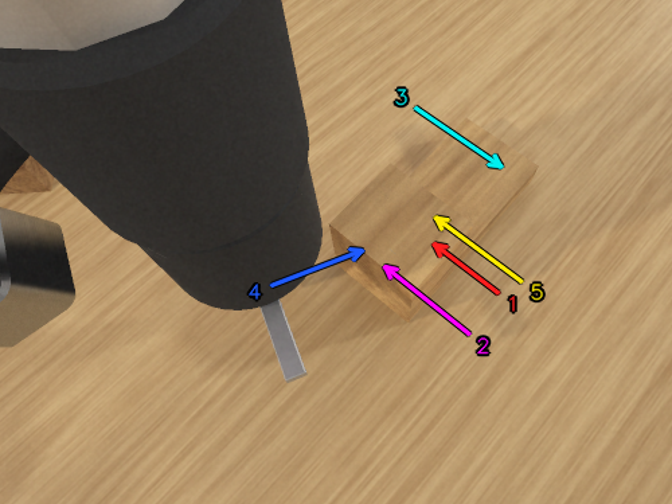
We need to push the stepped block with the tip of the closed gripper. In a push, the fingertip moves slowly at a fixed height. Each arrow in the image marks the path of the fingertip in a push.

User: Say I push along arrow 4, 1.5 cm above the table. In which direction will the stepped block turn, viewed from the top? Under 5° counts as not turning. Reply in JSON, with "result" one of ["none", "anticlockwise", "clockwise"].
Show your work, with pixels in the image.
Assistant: The push goes from (272, 285) to (362, 250).
In the image, it goes mostly right.
The center of mass is at (423, 224). Projected to the push's height, it's at (422, 228).
The push's line passes through the center of mass.
Pushing right, through the center of mass, slides it with almost no turn.
Answer: {"result": "none"}
